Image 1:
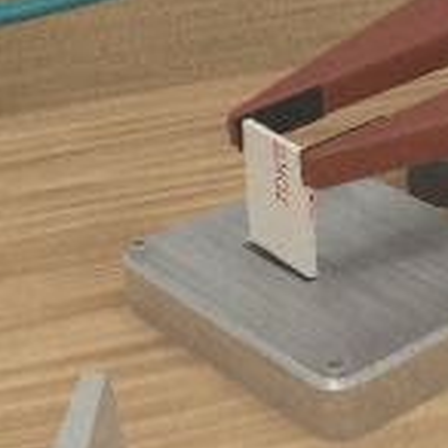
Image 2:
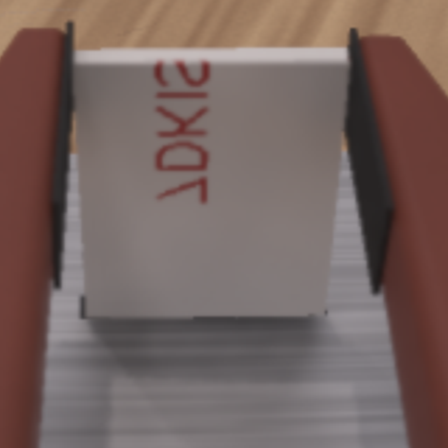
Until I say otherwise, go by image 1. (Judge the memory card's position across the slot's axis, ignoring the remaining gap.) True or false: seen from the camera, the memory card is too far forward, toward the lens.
False
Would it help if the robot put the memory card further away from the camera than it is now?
No
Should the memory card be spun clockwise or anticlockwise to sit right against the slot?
anticlockwise
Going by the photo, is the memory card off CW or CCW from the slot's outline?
It's off 3° CW.
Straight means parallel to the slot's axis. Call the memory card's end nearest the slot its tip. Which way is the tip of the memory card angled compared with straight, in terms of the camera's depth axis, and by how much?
Away from the camera, 2°
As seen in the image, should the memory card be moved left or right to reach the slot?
Left
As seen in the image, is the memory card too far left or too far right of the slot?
Too far right
